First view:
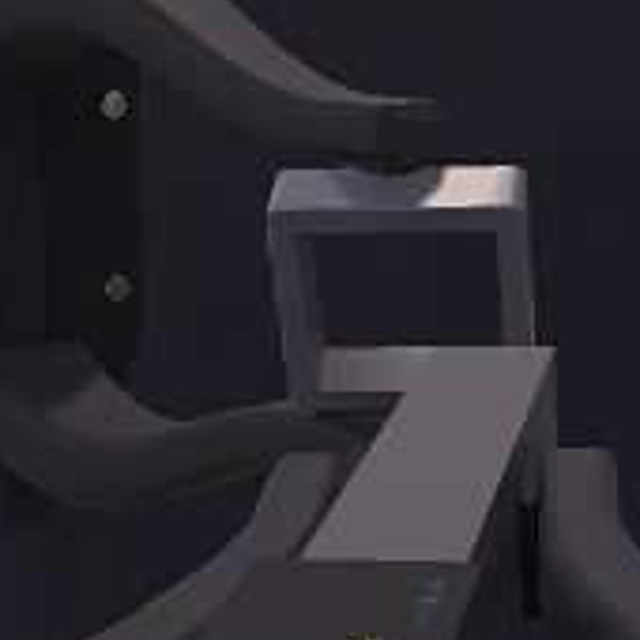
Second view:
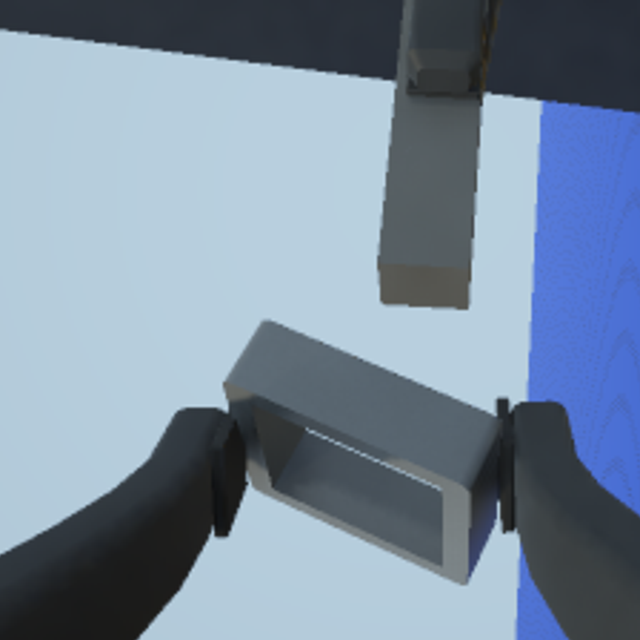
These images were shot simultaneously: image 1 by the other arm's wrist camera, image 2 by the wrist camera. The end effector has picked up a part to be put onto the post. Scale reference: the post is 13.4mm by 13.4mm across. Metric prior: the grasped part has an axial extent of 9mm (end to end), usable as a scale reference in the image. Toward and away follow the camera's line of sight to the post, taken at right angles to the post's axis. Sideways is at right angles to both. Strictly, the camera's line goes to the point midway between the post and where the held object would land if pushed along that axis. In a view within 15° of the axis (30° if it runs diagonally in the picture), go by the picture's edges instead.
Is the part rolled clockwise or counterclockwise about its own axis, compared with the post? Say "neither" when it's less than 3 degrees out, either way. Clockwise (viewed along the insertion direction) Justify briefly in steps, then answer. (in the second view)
Across its leading end, its midline runs from (274, 377) to (500, 475)
Matched to the post, that would run from (274, 376) to (500, 476)
So it's rolled about 1° counterclockwise
Final answer: neither

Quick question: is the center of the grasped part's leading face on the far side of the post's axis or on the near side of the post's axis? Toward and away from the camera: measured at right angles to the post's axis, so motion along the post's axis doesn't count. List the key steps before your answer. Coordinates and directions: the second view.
The second view: leading end at (384, 425), post at (424, 287)
The first view: leading end at (403, 313), post at (496, 403)
Let g be the gap along the axis, d the offset away from the second view's camera, and s the offset to the right in the second view
s ≈ -3.7 mm
In the second view it looks 17.8 mm out along the axis: 0.89 g + 0.45 d = 17.8
In the first view it looks -15.6 mm across the axis (right is positive): 0.87 d + 0.49 s = -15.6
Solving: g = 28.0 mm, d = -15.8 mm
Final answer: Near side

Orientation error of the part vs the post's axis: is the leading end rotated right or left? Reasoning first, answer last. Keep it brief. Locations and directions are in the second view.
Leading end at (384, 425)
10 mm back along its center line: (348, 492)
If it were straight, that would be at (377, 502)
The difference has a component of 29.7 px left
At about 8.1 px/mm, that's 29.7 / 8.1 = 3.7 mm
Its rear end leans asin(3.7 / 10) = 22° that way, so its leading end points right
Final answer: Right

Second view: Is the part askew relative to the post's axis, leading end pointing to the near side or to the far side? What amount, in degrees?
3 degrees to the far side

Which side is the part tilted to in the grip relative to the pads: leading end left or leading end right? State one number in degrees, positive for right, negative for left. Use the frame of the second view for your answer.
26

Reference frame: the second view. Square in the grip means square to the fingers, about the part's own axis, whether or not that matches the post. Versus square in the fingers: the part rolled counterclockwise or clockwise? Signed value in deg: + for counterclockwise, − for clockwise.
-1

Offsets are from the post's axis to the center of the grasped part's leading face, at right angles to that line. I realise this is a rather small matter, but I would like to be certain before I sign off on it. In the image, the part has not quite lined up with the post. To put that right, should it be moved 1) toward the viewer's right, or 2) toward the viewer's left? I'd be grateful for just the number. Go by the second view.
1

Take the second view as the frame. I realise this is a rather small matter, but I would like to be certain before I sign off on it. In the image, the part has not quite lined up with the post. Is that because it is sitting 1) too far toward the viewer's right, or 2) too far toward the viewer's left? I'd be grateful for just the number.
2

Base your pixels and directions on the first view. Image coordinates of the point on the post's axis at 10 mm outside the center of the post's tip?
(508, 377)

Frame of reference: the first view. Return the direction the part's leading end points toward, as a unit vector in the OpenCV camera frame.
[-0.03, 0.54, -0.84]

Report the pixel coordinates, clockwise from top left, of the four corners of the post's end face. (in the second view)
(377, 263), (470, 268), (469, 310), (381, 304)

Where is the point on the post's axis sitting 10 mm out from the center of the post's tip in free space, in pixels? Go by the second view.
(419, 349)

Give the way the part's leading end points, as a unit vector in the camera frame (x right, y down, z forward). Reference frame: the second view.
[0.43, -0.74, 0.52]

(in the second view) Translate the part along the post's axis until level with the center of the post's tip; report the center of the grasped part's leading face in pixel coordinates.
(402, 232)

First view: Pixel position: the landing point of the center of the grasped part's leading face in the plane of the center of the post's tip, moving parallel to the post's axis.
(354, 379)
